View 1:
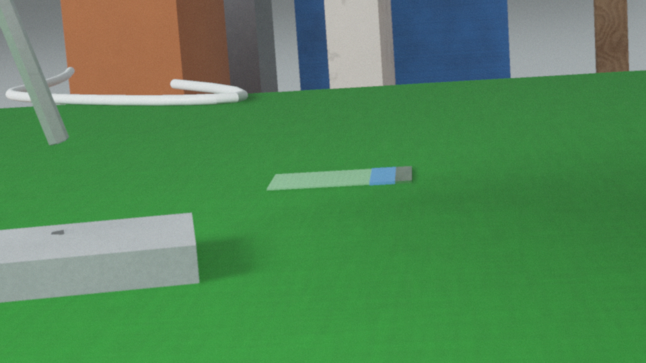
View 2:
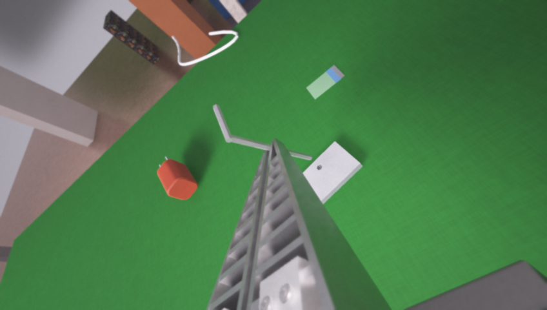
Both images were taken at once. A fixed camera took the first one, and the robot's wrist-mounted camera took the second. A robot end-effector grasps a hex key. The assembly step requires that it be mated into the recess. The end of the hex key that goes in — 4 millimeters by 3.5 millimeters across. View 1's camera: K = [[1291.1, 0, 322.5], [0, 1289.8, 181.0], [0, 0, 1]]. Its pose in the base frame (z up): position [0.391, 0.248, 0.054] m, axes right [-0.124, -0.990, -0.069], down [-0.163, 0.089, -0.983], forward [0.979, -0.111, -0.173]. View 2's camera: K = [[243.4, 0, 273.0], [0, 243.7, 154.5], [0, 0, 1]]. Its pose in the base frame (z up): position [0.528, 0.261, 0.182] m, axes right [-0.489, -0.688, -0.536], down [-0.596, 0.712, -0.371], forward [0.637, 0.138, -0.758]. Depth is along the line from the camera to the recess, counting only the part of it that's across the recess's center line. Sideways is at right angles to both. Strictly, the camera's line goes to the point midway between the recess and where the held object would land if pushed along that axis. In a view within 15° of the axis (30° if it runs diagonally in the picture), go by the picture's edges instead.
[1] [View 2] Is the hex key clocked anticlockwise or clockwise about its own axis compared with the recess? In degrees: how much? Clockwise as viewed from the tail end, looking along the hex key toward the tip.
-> Unclear from this view: somewhere between 19° clockwise and 36° anticlockwise. A closer look or another angle would help.

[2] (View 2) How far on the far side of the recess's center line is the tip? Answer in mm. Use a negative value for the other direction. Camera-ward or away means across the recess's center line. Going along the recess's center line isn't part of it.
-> 1.9

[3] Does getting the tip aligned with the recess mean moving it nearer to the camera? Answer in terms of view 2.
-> yes

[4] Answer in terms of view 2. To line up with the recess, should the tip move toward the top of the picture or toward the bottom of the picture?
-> down

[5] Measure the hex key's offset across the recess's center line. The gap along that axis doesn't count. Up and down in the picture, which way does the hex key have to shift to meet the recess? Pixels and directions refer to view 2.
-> Down

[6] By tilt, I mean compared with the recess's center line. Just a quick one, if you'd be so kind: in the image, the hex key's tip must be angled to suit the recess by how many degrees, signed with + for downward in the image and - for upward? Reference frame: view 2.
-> +16°

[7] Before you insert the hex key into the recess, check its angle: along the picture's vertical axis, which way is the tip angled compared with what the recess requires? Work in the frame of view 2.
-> Up
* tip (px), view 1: [59, 142]
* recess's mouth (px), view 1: [62, 232]
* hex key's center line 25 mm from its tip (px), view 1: [7, 14]
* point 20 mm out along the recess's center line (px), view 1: [51, 125]
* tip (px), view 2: [310, 157]
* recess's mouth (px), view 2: [319, 167]
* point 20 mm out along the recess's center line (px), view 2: [309, 158]
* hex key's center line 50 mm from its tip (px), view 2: [263, 146]
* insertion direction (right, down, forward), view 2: [0.54, 0.37, 0.76]
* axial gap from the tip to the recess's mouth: 16.6 mm
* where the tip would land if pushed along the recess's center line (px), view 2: [318, 165]
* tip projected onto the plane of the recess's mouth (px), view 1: [68, 229]
